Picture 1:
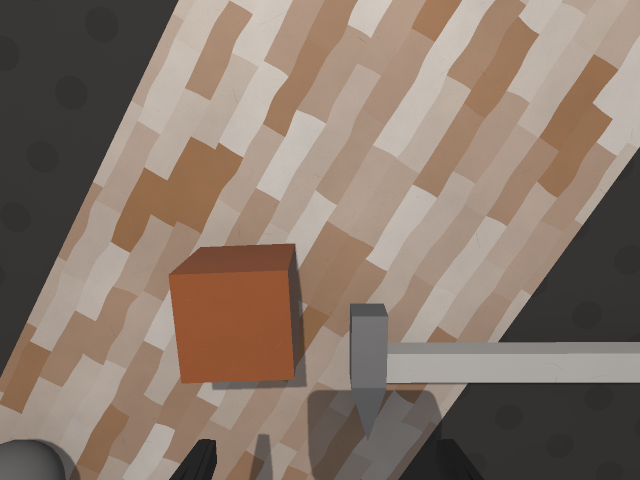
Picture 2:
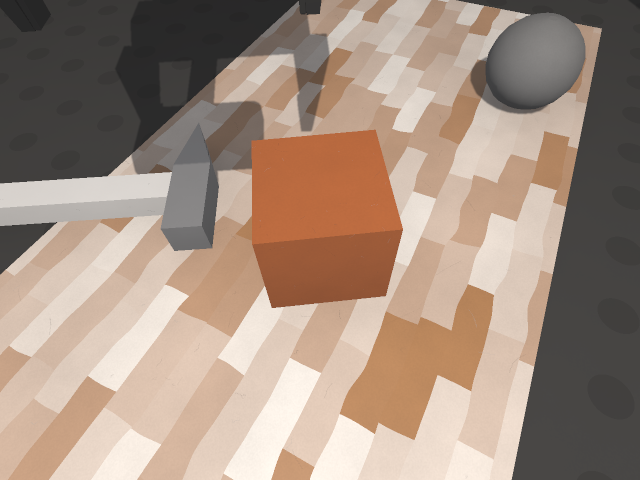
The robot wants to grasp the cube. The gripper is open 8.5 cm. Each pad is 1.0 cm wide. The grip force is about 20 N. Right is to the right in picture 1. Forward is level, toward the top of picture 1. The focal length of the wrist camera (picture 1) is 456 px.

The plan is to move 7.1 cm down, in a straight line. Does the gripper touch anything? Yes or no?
Yes

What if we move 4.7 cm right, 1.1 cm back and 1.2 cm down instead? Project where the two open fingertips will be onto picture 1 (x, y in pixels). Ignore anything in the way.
(336, 453) and (539, 453)

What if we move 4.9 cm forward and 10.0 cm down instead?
(252, 261) and (399, 260)
